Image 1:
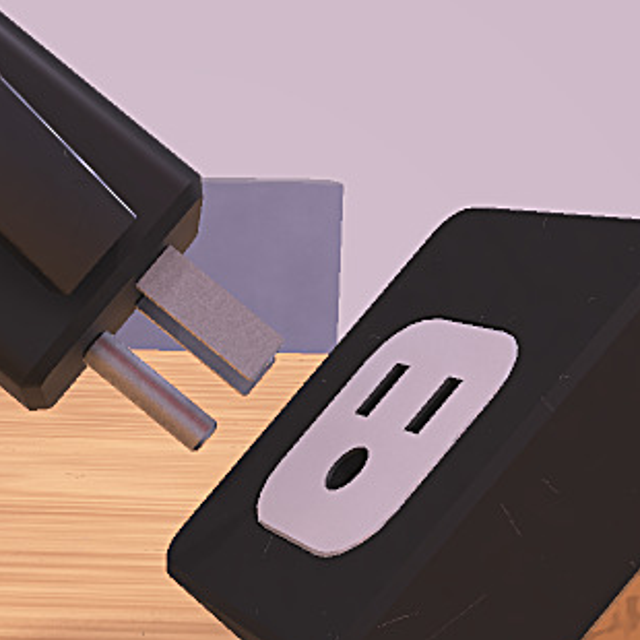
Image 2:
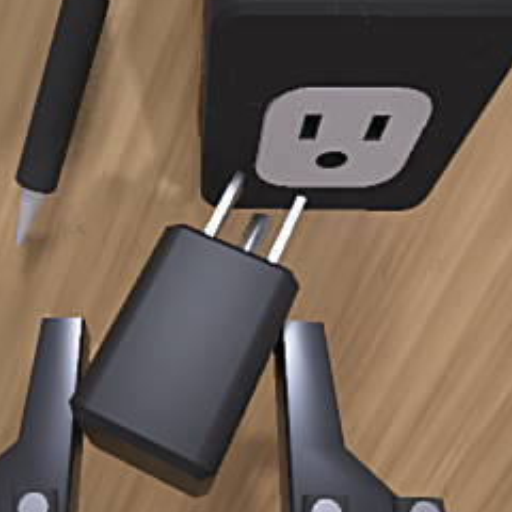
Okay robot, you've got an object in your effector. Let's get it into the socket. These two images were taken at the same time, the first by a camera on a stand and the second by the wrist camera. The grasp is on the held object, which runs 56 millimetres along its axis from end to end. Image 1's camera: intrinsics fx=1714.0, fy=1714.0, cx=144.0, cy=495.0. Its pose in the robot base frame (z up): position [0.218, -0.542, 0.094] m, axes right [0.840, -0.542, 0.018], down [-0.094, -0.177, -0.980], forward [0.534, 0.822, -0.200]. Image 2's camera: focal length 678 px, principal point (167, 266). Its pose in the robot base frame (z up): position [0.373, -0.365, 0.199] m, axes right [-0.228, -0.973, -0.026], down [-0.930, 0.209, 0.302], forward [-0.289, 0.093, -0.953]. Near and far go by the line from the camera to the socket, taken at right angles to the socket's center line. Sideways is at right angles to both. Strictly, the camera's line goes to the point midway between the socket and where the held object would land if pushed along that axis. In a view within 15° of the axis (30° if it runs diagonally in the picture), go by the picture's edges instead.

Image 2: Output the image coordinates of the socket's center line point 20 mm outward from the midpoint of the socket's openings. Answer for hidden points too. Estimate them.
(346, 232)
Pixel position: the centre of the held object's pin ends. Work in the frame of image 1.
(238, 402)
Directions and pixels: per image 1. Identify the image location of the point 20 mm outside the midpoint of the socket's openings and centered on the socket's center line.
(266, 316)
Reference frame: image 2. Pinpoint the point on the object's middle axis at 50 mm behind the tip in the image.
(156, 427)
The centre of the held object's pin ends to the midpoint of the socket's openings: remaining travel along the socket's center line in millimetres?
10.1 mm
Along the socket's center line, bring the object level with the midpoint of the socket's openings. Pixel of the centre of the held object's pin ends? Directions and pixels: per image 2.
(265, 162)
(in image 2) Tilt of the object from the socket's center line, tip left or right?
right
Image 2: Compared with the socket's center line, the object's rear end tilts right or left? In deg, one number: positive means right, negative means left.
-25
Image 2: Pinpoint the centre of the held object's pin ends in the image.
(266, 204)
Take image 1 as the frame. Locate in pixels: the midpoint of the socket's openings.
(378, 430)
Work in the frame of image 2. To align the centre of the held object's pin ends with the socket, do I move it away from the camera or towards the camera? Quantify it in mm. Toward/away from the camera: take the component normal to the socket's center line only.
towards, 4.1 mm
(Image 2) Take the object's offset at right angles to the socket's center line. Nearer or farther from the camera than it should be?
farther
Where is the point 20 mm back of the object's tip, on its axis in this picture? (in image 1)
(112, 298)
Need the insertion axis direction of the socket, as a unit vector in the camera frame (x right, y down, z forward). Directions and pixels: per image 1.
[0.69, 0.62, 0.38]
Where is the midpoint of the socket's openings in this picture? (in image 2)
(337, 143)
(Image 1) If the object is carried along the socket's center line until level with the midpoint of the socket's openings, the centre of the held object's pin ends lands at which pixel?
(292, 455)
